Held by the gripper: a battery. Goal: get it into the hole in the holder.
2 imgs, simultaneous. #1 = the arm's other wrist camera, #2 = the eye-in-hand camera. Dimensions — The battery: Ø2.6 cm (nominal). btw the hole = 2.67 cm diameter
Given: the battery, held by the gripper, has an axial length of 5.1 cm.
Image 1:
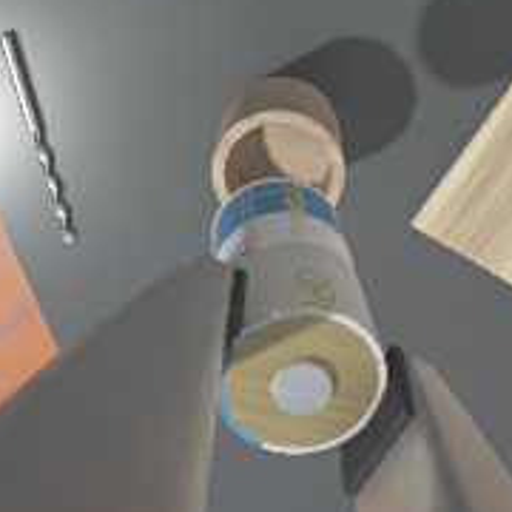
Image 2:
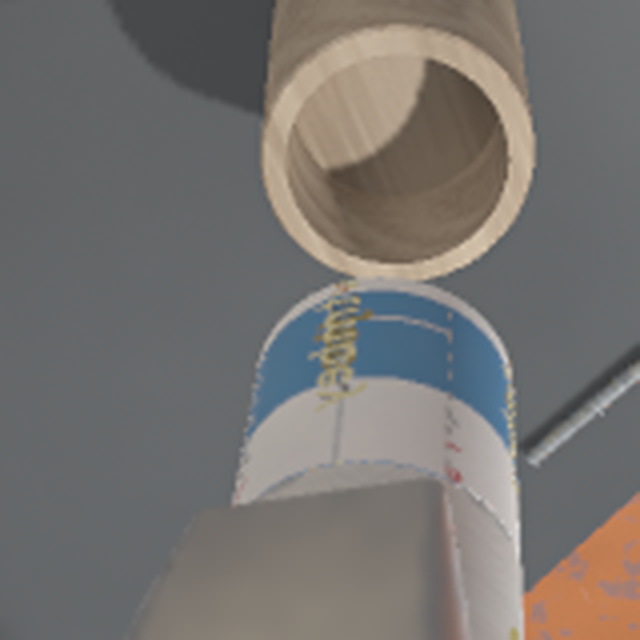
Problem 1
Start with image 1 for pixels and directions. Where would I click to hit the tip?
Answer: (276, 235)
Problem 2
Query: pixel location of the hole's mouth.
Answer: (278, 174)
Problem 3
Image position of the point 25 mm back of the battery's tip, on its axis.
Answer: (287, 299)
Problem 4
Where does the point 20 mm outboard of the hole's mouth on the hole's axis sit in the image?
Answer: (277, 206)
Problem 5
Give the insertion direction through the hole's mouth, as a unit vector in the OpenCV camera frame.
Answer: [0.00, -0.35, 0.94]
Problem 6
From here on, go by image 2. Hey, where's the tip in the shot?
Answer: (384, 391)
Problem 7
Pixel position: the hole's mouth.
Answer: (397, 167)
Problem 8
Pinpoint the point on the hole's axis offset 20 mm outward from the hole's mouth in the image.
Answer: (399, 267)
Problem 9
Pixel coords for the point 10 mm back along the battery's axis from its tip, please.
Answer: (380, 452)
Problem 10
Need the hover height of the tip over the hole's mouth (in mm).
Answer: 39
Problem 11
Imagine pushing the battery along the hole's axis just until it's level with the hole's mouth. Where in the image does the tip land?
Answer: (382, 175)
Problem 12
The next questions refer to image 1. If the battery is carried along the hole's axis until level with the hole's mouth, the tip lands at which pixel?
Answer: (279, 166)
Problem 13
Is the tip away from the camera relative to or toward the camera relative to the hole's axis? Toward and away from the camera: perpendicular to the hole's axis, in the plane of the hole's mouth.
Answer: Toward
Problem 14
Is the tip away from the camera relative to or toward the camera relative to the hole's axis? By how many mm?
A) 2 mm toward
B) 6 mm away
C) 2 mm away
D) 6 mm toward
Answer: A
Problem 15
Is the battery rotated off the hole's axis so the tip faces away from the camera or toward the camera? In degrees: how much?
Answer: 1° toward
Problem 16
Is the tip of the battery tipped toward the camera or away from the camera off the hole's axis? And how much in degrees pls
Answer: 1° toward
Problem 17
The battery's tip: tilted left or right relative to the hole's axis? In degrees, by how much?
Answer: 6° left
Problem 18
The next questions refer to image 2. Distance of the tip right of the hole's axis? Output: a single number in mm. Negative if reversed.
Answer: -2
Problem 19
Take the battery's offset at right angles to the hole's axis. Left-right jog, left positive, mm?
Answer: -2 mm
